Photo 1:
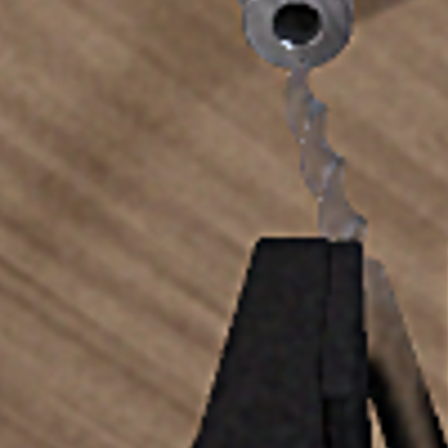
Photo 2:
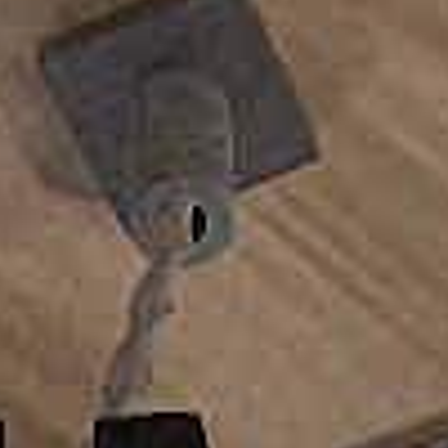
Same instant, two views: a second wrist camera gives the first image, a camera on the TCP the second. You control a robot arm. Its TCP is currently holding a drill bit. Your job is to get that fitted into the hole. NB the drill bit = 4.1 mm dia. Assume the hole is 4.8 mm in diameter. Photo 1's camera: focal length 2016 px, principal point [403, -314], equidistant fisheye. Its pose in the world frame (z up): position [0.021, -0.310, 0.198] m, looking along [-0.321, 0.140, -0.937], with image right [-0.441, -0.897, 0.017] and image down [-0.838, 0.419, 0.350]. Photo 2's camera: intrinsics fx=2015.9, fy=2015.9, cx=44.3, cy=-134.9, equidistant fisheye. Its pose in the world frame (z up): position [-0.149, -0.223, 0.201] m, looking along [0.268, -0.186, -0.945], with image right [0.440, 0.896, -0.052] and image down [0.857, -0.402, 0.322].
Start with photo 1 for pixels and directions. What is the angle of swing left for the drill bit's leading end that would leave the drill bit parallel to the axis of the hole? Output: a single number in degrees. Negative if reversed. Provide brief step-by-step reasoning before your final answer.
Leading end at [296, 79]
50 mm back along its center line: [394, 378]
If it were straight, that would be at [277, 427]
The difference has a component of 112.9 px right
At about 13.61 px/mm, that's 112.9 / 13.61 = 8.3 mm
Its back end leans asin(8.3 / 50) = 10° that way, so its leading end points left
Final answer: -10
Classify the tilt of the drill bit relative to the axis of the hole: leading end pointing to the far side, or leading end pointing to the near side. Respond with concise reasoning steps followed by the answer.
Leading end at [296, 79]
50 mm back along its center line: [394, 378]
If it were straight, that would be at [277, 427]
The difference has a component of 47.4 px to the near side
At about 10.09 px/mm, that's 47.4 / 10.09 = 4.7 mm
Its back end leans asin(4.7 / 50) = 5° that way, so its leading end points to the far side
Final answer: far side
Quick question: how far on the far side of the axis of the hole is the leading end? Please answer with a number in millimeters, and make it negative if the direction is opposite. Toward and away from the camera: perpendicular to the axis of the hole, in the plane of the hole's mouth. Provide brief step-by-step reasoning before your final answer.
Photo 1: leading end at [296, 79], hole at [297, 25]
Photo 2: leading end at [183, 206], hole at [181, 222]
Let g be the gap along the axis, d the offset away from photo 1's camera, and s the offset to the right in photo 1
s ≈ 0.2 mm
In photo 1 it looks 5.1 mm out along the axis: 0.5 g + 0.86 d = 5.1
In photo 2 it looks -1.6 mm out along the axis: 0.48 g - 0.87 d - 0.1 s = -1.6
Solving: g = 3.6 mm, d = 3.8 mm
Final answer: 3.8
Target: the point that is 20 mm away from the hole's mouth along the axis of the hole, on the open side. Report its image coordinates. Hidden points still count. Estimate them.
[290, 139]
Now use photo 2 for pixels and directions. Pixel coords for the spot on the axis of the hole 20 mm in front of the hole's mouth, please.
[183, 332]
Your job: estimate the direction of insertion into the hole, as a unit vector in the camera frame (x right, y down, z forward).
[0.05, -0.32, 0.95]
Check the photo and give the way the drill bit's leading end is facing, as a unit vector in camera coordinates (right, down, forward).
[0.22, -0.39, 0.89]
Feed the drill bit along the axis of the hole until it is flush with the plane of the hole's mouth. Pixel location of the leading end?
[183, 187]
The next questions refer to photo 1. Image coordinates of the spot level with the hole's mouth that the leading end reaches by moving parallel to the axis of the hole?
[297, 59]
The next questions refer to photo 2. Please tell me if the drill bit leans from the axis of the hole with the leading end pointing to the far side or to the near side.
near side
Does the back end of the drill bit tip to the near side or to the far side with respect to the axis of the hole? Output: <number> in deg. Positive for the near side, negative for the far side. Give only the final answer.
-4
